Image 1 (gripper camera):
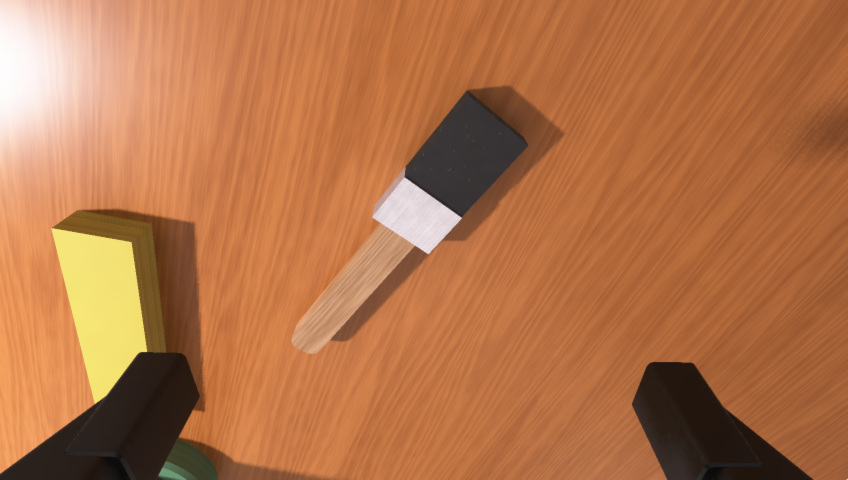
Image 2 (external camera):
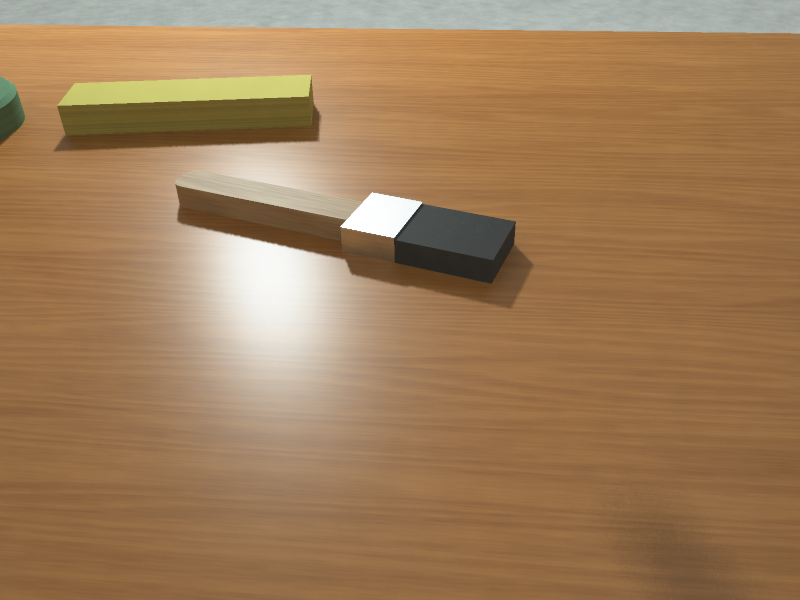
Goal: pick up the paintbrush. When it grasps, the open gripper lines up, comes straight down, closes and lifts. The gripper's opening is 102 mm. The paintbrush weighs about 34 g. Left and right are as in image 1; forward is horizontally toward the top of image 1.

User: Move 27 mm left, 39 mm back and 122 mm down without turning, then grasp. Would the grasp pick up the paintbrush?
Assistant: Yes

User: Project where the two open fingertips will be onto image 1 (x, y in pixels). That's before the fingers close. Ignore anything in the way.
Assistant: (269, 242) and (469, 247)

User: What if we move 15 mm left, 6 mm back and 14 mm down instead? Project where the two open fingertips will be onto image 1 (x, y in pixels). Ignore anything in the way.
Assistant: (166, 352) and (554, 359)

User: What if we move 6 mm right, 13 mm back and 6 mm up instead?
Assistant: (225, 435) and (660, 442)

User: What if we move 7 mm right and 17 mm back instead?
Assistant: (240, 424) and (648, 431)

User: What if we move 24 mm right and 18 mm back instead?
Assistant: (309, 427) and (715, 434)

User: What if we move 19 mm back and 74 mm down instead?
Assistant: (290, 262) and (549, 267)

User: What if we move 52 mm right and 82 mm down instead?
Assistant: (422, 210) and (685, 216)
